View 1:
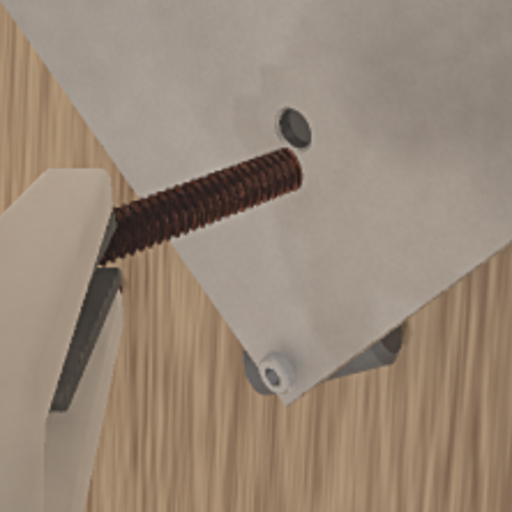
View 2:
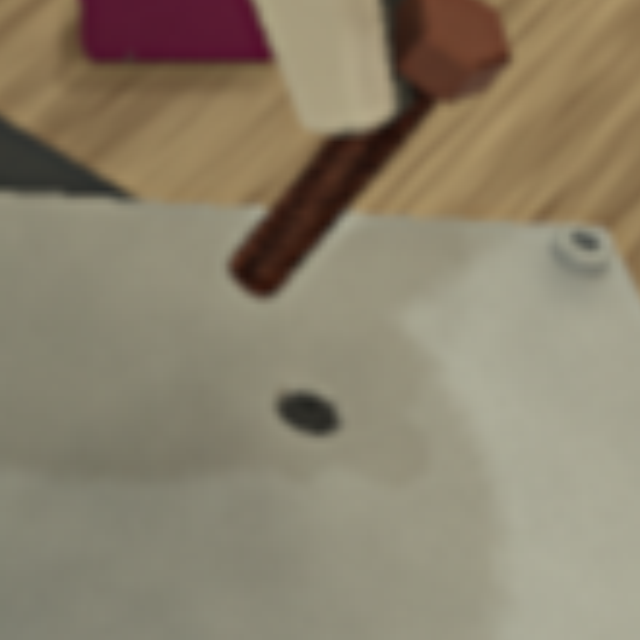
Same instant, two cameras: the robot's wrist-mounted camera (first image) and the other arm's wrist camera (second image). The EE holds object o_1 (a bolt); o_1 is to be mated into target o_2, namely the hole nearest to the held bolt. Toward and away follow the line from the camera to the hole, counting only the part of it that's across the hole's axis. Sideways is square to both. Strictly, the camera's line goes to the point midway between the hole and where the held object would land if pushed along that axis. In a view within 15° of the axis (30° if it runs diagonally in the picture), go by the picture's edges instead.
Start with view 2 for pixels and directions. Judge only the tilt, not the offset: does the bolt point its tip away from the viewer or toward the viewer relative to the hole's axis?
Away
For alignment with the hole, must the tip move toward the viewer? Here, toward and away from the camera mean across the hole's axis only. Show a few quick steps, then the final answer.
View 2: tip at (253, 275), hole at (310, 409)
View 1: tip at (291, 168), hole at (292, 130)
Let g be the gap along the axis, d the offset away from view 2's camera, and s the offset to the right in view 2
s ≈ -9.4 mm
In view 2 it looks 9.9 mm out along the axis: 0.77 g + 0.63 d + 0.02 s = 9.9
In view 1 it looks 4.2 mm across the axis (down is positive): 0.97 d - 0.24 s = 4.2
Solving: g = 11.5 mm, d = 2.0 mm
Answer: Yes
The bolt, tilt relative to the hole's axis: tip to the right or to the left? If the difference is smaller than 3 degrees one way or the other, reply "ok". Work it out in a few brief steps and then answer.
Tip at (253, 275)
30 mm back along its center line: (415, 80)
If it were straight, that would be at (342, 19)
The difference has a component of 90.2 px to the right
At about 11.33 px/mm, that's 90.2 / 11.33 = 8.0 mm
Its tail end leans asin(8.0 / 30) = 15° that way, so its tip points to the left
Answer: Left
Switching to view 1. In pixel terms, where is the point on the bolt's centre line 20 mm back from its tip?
(147, 222)
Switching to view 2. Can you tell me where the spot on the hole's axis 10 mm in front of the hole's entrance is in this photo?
(339, 331)
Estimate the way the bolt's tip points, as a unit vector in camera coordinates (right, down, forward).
[-0.51, 0.62, 0.60]
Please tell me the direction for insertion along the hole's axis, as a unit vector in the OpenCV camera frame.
[-0.29, 0.80, 0.52]
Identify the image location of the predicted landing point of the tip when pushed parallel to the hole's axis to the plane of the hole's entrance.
(223, 364)
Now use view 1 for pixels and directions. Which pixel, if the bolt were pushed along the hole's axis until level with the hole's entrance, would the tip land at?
(342, 134)
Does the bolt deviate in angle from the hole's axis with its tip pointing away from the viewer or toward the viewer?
Toward
